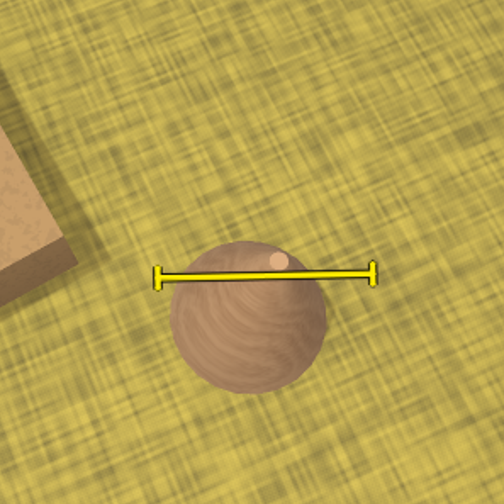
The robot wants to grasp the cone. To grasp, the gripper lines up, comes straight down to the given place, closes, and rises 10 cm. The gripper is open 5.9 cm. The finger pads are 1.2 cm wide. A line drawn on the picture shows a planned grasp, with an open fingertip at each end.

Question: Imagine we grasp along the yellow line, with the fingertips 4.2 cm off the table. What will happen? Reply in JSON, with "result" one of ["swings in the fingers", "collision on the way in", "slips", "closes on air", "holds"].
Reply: {"result": "holds"}
